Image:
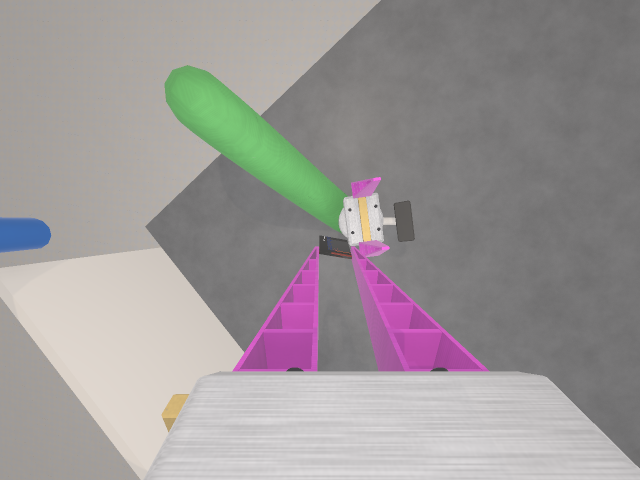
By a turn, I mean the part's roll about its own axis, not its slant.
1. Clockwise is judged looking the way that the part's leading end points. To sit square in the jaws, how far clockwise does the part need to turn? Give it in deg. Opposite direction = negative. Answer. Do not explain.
-10.5
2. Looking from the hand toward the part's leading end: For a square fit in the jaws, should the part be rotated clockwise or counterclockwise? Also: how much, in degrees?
Counterclockwise, 10.5°
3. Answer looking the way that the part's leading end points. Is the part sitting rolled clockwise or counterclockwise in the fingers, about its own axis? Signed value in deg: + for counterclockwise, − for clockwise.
-10.5
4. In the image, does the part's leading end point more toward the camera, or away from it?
Away
